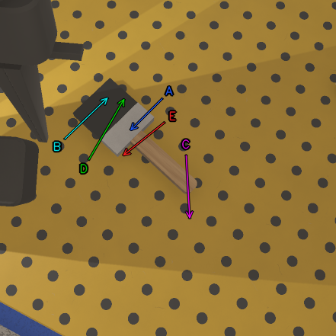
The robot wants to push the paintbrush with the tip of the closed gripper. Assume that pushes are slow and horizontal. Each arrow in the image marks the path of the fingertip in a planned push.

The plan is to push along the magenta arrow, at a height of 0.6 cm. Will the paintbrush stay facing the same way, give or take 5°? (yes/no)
no
